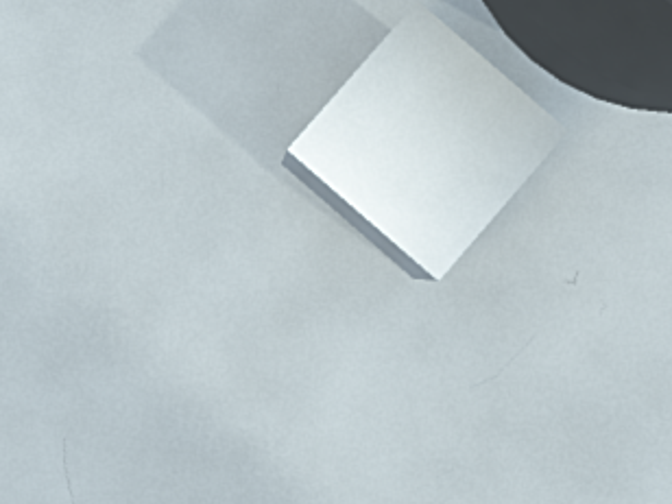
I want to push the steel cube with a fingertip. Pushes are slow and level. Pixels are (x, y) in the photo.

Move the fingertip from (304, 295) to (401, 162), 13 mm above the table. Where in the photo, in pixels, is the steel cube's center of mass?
(415, 148)

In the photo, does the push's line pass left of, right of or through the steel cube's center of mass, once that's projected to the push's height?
Through it

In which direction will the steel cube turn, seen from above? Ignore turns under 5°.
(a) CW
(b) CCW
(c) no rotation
c
